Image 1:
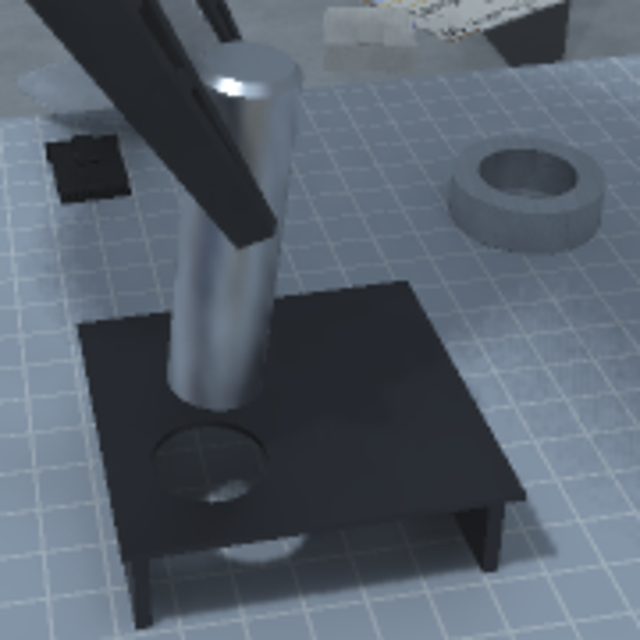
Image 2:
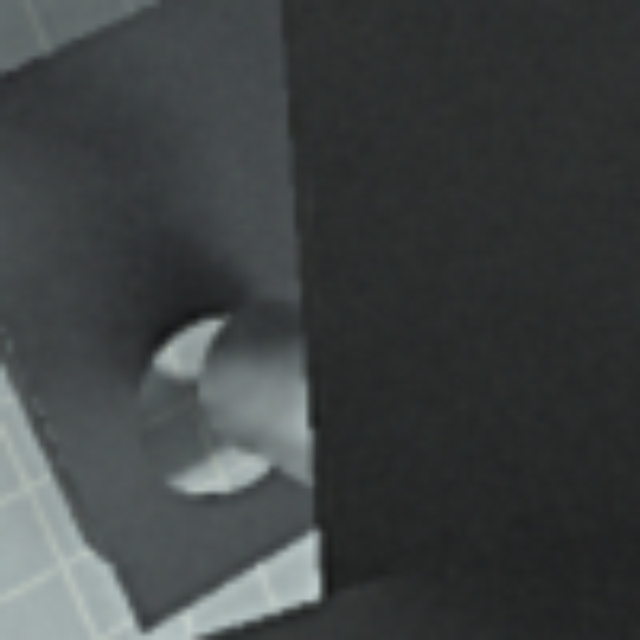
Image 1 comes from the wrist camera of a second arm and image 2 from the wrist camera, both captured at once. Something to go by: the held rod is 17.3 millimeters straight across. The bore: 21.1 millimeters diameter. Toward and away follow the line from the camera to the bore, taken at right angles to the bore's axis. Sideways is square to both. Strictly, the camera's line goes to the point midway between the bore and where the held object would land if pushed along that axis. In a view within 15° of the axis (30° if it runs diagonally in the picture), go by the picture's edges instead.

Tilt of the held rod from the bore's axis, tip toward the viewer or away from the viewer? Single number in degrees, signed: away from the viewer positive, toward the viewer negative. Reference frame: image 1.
+1
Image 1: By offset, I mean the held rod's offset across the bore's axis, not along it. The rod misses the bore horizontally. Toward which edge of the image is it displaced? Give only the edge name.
right
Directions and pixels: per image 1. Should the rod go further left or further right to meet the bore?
left
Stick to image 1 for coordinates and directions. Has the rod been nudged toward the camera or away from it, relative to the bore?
Away from it
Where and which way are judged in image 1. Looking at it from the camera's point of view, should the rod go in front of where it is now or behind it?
front
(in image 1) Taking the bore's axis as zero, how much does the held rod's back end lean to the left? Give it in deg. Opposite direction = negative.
-6
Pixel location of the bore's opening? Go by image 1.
(209, 460)
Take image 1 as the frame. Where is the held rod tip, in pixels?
(214, 384)
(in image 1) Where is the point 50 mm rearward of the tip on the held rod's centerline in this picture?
(240, 146)
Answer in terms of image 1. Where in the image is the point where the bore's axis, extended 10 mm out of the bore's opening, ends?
(208, 417)
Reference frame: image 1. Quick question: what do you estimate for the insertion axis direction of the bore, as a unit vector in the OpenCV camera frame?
[0.03, 0.87, 0.49]
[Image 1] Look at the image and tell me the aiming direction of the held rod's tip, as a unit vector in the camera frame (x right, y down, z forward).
[-0.07, 0.86, 0.51]
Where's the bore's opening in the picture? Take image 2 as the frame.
(223, 408)
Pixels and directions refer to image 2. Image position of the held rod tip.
(263, 372)
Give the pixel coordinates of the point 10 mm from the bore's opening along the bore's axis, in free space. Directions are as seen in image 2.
(259, 429)
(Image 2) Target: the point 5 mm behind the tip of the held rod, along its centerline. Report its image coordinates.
(286, 381)
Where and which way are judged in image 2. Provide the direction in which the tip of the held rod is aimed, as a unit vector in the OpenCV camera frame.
[-0.60, -0.13, 0.79]
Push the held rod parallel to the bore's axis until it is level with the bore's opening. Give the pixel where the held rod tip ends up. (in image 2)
(221, 349)
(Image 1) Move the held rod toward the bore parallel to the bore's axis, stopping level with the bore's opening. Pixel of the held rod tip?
(215, 434)
